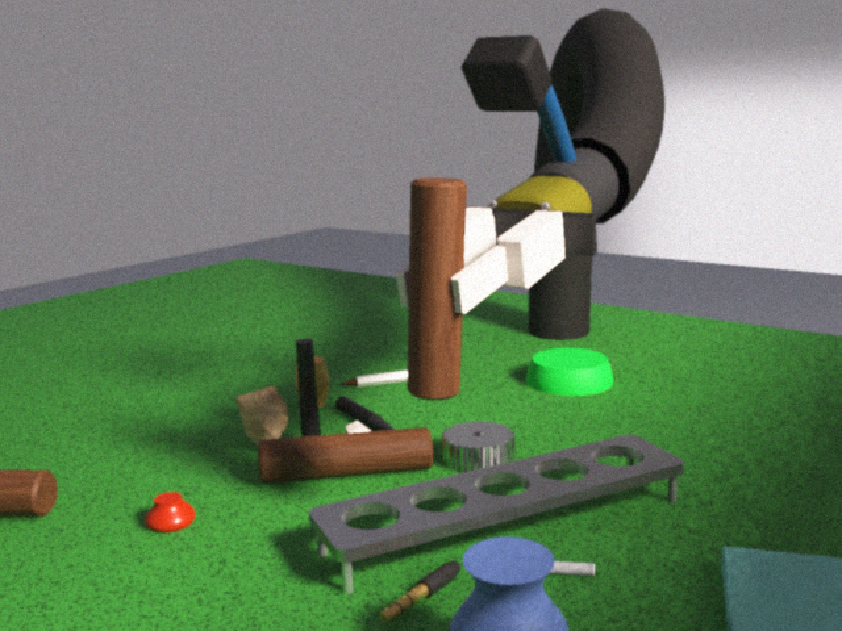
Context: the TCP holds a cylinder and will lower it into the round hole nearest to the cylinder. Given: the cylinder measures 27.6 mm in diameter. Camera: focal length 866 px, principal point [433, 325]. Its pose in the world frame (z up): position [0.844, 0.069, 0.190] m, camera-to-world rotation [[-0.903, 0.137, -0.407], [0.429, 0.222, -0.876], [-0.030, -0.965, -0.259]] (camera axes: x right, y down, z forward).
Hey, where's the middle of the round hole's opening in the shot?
[438, 499]
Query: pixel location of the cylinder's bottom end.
[433, 392]
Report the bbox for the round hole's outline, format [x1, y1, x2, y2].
[410, 486, 466, 512]
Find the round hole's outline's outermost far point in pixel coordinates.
[438, 486]
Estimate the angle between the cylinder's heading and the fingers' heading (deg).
79°
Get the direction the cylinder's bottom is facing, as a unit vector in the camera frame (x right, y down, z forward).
[-0.03, 0.96, 0.26]
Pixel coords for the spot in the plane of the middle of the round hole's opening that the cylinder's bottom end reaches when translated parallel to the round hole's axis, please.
[436, 500]
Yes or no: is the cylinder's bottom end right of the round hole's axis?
no
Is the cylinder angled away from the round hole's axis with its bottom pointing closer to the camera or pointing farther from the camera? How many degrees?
0°
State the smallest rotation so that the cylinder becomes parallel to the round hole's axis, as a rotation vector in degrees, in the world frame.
[2, 3, 0]
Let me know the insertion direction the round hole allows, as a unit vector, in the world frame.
[0.00, 0.00, -1.00]
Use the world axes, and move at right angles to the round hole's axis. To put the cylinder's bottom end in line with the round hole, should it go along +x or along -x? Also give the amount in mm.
-x, 1.6 mm
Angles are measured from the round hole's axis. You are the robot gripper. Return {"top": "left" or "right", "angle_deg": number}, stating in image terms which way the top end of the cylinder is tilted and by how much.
{"top": "right", "angle_deg": 3}
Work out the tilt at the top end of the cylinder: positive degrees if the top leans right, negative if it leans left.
+3°
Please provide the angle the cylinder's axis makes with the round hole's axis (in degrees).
3°
